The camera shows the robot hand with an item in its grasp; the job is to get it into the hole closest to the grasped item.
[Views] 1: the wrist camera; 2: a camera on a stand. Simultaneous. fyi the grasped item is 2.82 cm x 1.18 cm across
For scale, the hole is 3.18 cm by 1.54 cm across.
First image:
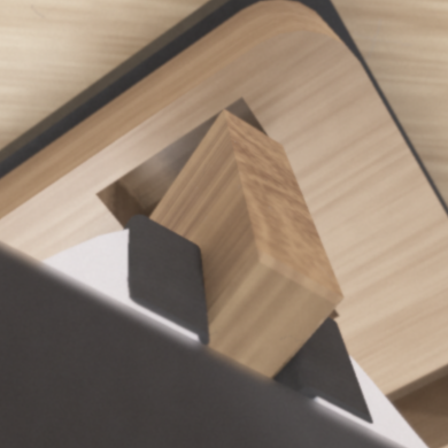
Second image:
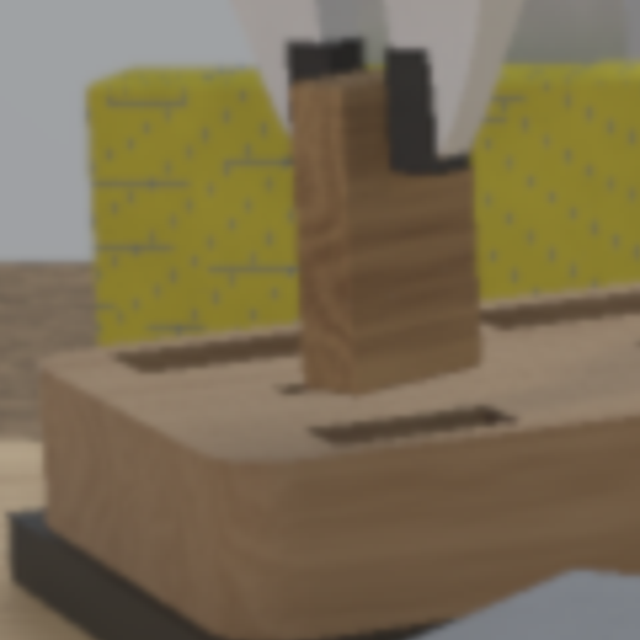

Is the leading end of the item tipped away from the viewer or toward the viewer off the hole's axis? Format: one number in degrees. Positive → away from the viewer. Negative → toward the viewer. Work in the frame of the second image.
0.0

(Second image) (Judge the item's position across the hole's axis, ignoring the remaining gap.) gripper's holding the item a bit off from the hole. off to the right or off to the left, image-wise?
to the left

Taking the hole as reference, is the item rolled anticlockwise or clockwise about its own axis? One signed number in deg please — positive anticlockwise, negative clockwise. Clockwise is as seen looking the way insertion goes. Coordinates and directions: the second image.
23.1

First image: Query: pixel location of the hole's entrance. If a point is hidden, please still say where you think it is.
(190, 179)

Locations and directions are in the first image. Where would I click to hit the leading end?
(205, 192)

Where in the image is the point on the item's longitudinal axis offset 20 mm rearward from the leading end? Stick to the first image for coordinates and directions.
(213, 248)

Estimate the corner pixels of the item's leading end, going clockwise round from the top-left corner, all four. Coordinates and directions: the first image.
(224, 114), (274, 144), (188, 262), (140, 236)

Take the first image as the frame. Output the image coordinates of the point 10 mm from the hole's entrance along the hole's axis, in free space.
(192, 203)

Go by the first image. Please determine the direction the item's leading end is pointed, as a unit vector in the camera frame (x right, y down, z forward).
[-0.01, -0.49, 0.87]

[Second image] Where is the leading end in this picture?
(394, 378)

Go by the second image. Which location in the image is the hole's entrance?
(412, 425)

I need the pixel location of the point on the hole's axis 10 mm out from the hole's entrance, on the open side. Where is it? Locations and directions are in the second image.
(409, 362)

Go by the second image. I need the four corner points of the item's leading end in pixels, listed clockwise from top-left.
(311, 389), (430, 361), (475, 367), (356, 396)

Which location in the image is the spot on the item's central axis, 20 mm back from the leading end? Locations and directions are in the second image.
(387, 252)

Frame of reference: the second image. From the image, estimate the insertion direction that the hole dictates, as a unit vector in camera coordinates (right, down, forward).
[0.05, 1.00, 0.03]

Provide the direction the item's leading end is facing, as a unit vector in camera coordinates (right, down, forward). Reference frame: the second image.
[0.05, 1.00, 0.03]

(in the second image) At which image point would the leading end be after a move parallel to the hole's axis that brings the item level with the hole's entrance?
(396, 426)

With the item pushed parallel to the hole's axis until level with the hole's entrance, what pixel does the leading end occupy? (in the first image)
(203, 174)

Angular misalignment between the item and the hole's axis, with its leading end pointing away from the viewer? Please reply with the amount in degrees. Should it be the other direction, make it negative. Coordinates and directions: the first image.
0.0
